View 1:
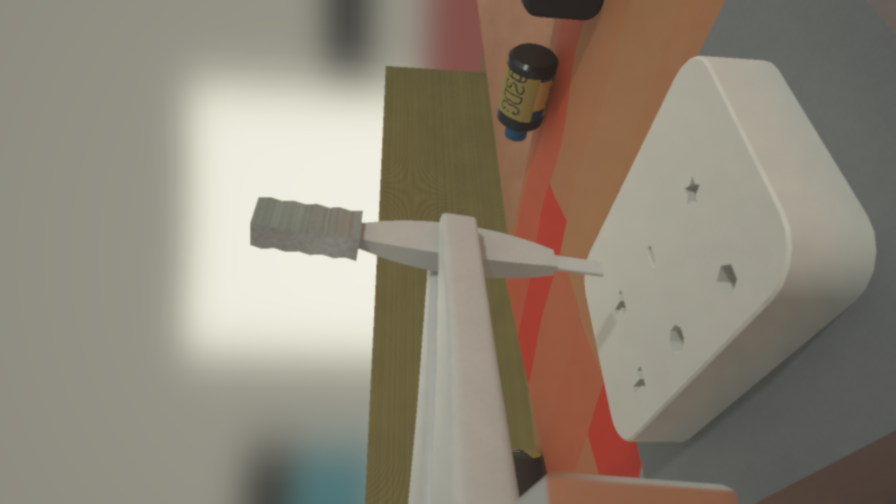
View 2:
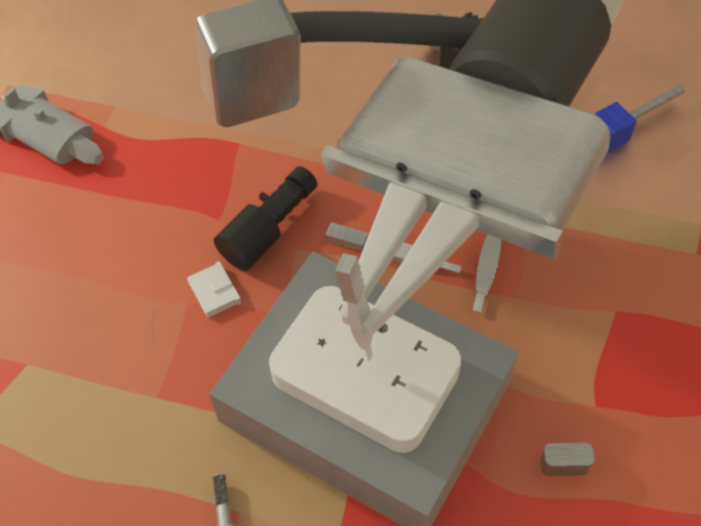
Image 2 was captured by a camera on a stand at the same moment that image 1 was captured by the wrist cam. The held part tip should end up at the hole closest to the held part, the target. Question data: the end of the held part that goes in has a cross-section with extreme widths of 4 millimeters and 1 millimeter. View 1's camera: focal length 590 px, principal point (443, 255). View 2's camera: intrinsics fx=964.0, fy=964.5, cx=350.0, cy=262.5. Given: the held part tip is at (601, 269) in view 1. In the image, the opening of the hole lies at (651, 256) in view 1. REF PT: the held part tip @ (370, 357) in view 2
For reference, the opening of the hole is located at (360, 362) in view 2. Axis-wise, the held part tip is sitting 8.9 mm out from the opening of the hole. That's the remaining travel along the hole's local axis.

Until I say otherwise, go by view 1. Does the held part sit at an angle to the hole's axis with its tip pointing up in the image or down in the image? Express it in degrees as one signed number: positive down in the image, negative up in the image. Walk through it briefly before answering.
Tip at (601, 269)
50 mm back along its center line: (361, 235)
If it were straight, that would be at (359, 260)
The difference has a component of 24.9 px up in the image
At about 5.07 px/mm, that's 24.9 / 5.07 = 4.9 mm
Its tail end leans asin(4.9 / 50) = 6° that way, so its tip points down in the image
Answer: 6

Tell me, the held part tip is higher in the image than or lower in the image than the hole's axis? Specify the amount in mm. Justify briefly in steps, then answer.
Tip at (601, 269), hole at (651, 256)
Gap along the axis ≈ 8.9 mm
Pushed straight in, it lands at (642, 270)
Its miss has a component of 14.6 px down in the image
Scale that way ≈ 4.85 px/mm
Offset = 14.6 / 4.85 = 3.0 mm
Answer: Lower, 3.0 mm

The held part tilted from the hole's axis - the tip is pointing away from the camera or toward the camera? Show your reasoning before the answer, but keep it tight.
If it were straight, the held part would be seen about 69° from end-on
It's seen about 65° from end-on
Its tail end leans 69 - 65 = 4° toward the camera, so its tip points away from the camera
Answer: Away

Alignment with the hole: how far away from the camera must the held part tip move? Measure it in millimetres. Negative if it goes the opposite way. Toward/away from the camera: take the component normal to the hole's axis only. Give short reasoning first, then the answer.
View 1: tip at (601, 269), hole at (651, 256)
View 2: tip at (370, 357), hole at (360, 362)
Let g be the gap along the axis, d the offset away from view 1's camera, and s the offset downward in view 1
s ≈ 3.0 mm
In view 1 it looks 9.7 mm out along the axis: 0.91 g + 0.42 d - 0.01 s = 9.7
In view 2 it looks 1.8 mm out along the axis: 0.45 g - 0.83 d + 0.32 s = 1.8
Solving: g = 8.9 mm, d = 3.8 mm
Answer: -3.8

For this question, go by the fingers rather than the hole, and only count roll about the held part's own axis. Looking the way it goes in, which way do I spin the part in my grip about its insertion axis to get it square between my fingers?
Clockwise

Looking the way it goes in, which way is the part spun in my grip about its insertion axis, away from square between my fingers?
Counterclockwise

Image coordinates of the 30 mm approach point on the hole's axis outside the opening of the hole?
(505, 250)

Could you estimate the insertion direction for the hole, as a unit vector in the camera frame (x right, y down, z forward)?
[0.99, 0.04, 0.10]

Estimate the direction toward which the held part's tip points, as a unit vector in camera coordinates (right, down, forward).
[0.98, 0.13, 0.17]

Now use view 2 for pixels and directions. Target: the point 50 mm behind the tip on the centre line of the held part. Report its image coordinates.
(353, 293)

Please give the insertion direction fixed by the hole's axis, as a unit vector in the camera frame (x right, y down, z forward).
[0.02, 0.54, 0.84]

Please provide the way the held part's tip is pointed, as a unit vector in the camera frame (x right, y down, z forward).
[0.14, 0.56, 0.82]

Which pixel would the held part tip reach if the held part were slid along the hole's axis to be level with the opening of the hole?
(370, 367)
